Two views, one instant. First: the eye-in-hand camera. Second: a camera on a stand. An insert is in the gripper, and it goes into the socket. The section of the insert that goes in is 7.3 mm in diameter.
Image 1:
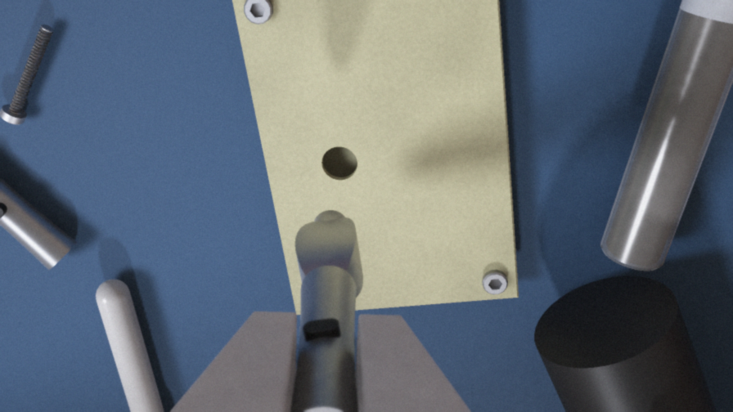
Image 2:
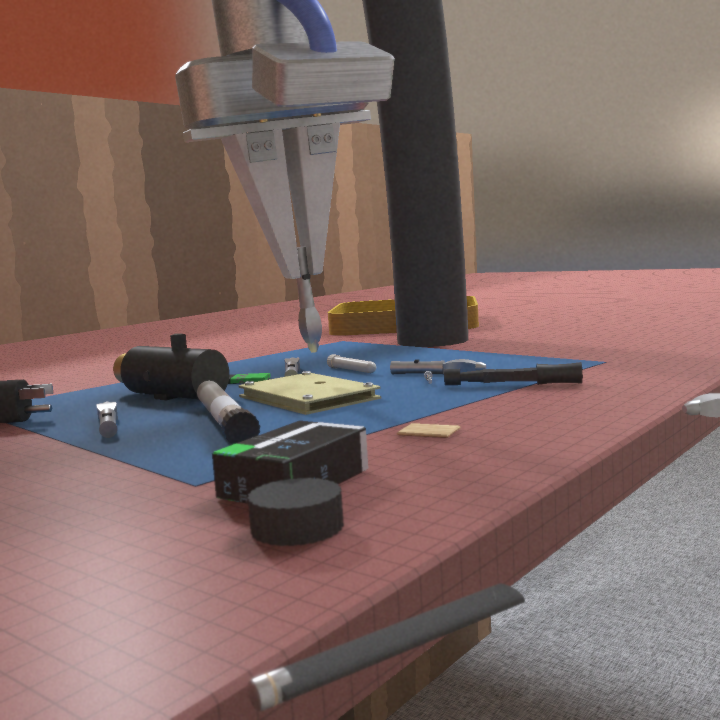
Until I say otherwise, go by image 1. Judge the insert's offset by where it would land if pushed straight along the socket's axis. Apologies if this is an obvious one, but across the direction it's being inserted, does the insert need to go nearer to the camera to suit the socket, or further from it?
nearer
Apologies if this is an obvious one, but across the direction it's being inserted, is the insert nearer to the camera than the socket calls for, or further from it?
further
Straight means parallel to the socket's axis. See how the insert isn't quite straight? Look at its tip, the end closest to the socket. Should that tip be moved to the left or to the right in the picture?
Right
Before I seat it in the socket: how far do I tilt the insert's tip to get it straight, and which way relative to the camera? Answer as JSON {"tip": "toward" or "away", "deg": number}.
{"tip": "toward", "deg": 3}
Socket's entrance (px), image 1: (339, 163)
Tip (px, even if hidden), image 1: (331, 219)
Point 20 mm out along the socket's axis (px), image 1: (329, 199)
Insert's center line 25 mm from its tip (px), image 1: (329, 277)
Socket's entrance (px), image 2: (319, 382)
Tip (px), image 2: (314, 351)
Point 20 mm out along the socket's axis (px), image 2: (317, 352)
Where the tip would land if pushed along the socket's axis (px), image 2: (316, 381)
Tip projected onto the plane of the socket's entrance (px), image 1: (340, 182)
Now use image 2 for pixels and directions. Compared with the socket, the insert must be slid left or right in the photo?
Right
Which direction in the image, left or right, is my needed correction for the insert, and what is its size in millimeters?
Right, 2 mm
